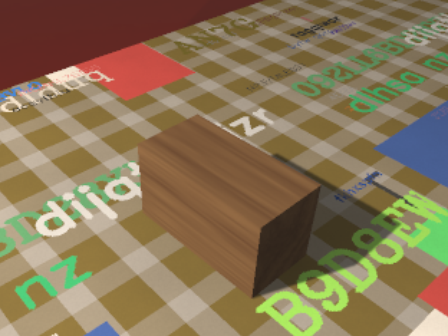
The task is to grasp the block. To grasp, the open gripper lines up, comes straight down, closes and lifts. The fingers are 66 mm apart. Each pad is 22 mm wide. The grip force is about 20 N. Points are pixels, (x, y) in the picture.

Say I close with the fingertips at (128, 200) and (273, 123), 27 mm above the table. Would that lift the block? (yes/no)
yes
